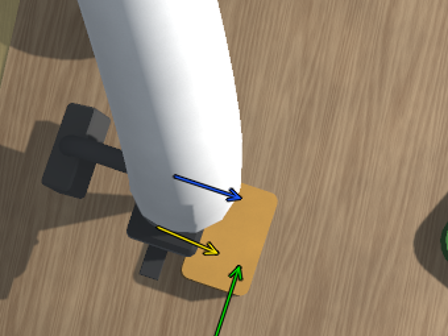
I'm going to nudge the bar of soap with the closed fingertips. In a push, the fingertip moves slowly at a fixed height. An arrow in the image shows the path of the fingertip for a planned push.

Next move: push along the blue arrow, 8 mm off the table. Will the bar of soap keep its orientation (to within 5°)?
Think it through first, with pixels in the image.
The push goes from (175, 176) to (239, 198).
In the image, it goes mostly right.
The center of mass is at (228, 236).
The push's line passes above the center of mass.
Pushing right, above the center of mass, turns it clockwise.
Answer: No.
